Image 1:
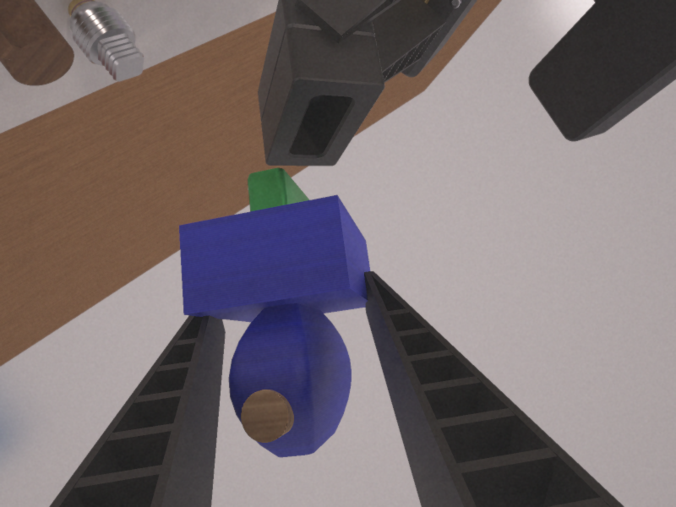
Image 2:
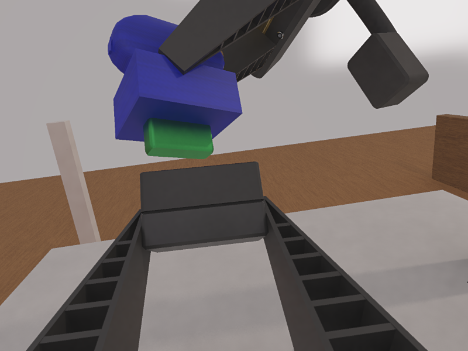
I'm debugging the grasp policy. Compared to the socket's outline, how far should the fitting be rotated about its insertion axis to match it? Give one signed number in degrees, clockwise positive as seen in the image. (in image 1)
30°
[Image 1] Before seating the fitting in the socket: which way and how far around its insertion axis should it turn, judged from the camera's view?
clockwise 30°
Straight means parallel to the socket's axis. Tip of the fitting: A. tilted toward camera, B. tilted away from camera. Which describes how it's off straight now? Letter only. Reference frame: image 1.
A
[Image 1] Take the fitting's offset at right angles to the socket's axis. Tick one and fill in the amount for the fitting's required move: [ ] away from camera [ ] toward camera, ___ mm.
Toward camera, 5.1 mm
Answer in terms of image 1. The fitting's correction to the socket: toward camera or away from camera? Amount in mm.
Toward camera, 5.1 mm.
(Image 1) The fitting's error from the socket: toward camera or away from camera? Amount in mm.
Away from camera, 5.1 mm.
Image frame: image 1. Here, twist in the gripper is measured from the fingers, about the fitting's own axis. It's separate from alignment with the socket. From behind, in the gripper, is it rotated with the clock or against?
against
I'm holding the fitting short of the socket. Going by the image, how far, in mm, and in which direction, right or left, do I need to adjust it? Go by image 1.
13.1 mm, right
